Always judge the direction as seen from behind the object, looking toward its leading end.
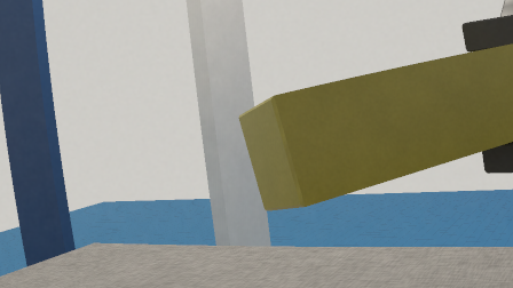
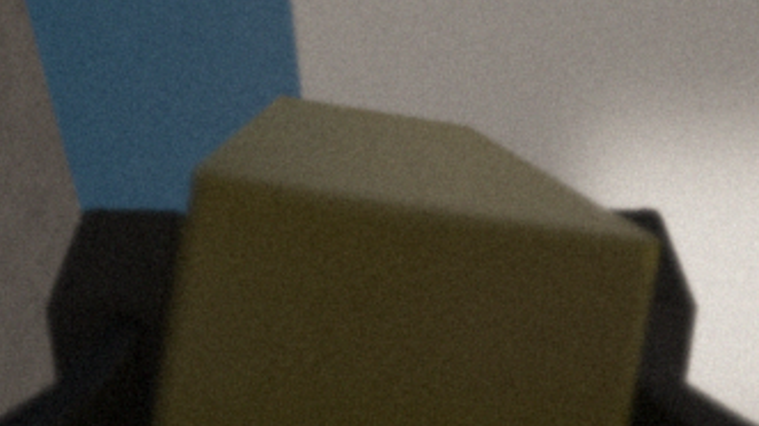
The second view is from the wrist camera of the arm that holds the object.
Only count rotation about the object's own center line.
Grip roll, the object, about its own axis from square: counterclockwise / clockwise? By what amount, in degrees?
Clockwise, 9°

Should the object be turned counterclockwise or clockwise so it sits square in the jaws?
Counterclockwise
